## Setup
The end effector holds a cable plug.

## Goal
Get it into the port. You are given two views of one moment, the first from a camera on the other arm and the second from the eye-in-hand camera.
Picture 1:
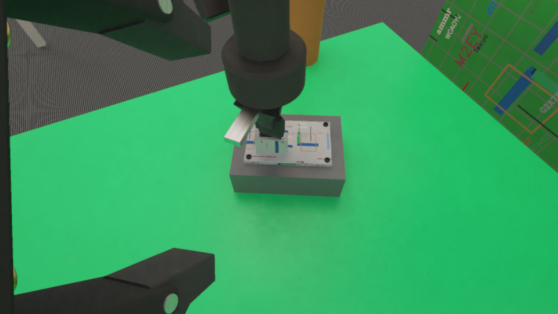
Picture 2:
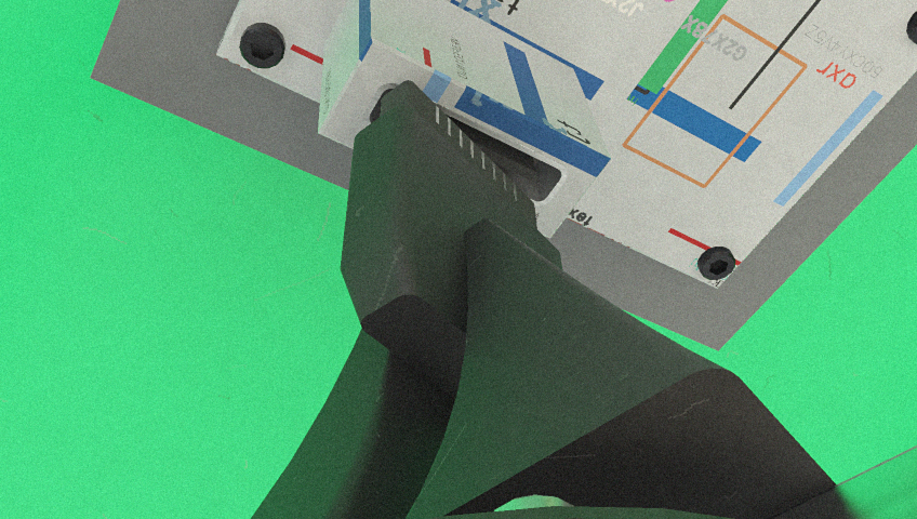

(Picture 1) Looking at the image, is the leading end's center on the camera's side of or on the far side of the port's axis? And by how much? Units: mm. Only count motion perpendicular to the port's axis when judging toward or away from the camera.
0.3 mm to the camera's side

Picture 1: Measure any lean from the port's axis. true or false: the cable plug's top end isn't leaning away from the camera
true

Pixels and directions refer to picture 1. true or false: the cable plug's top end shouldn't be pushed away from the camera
false

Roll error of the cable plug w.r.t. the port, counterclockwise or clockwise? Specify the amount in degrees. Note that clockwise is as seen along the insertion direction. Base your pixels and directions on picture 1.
20 deg clockwise

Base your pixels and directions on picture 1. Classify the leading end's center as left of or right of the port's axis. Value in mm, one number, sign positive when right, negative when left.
-1.0

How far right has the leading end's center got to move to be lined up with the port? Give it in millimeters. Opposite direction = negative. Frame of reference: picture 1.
1.0

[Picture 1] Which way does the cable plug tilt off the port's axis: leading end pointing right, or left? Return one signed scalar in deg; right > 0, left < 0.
1

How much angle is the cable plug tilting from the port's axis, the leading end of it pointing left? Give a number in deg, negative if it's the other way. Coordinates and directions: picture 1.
-1
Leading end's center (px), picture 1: (270, 134)
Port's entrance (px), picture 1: (271, 134)
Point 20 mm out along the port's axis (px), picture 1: (270, 123)
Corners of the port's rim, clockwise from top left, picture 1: (259, 132), (284, 133), (283, 137), (258, 136)
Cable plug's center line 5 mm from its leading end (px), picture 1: (270, 131)
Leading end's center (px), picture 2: (461, 154)
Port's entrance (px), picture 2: (468, 147)
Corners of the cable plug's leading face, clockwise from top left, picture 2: (378, 98), (409, 76), (537, 205), (507, 222)
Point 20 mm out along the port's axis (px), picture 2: (484, 234)
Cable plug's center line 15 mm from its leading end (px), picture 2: (464, 230)
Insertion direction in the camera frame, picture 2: [-0.08, -0.60, 0.80]
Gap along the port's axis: 2.0 mm
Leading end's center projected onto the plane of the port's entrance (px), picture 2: (460, 147)
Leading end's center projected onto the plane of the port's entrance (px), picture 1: (270, 135)
